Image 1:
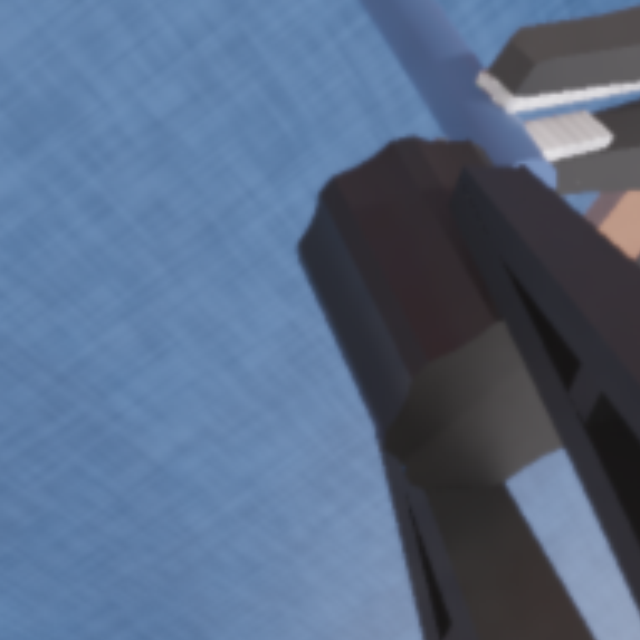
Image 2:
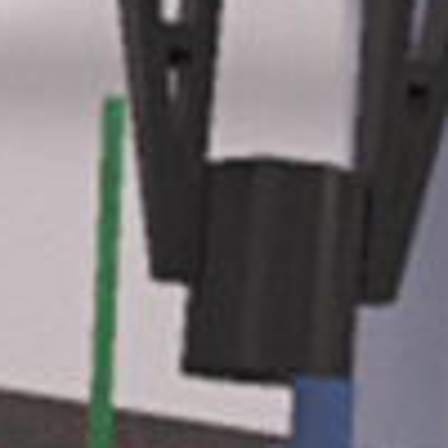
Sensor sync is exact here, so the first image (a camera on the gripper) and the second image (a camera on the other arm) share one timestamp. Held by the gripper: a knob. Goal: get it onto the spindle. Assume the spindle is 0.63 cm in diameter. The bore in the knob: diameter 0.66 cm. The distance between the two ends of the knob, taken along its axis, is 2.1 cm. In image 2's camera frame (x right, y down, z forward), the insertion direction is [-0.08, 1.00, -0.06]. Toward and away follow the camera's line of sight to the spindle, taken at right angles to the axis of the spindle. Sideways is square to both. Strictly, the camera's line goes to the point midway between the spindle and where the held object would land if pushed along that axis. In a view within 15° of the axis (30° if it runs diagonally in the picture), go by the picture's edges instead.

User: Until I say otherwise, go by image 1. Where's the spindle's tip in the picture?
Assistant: [522, 189]
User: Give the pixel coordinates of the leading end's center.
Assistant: [401, 221]
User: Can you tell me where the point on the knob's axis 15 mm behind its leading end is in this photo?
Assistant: [469, 346]
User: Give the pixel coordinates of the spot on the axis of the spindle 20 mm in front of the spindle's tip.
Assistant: [626, 353]
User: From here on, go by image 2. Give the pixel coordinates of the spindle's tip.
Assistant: [324, 380]
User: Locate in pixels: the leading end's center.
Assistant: [265, 381]
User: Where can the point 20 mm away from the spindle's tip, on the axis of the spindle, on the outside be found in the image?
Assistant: [340, 175]
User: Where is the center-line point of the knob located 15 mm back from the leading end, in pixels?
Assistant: [276, 236]
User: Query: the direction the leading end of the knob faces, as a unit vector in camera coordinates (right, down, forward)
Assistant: [-0.08, 1.00, -0.06]
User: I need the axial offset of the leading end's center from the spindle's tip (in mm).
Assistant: 0 mm
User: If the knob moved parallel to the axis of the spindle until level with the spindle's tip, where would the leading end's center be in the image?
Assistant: [265, 382]
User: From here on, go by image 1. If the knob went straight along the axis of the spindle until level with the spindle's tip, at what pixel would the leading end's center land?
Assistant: [400, 220]
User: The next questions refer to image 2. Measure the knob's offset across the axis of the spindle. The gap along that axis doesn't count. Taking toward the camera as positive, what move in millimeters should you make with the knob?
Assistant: 9 mm
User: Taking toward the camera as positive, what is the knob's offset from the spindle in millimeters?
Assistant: -9 mm
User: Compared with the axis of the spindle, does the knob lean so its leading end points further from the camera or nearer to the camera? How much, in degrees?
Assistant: 0°
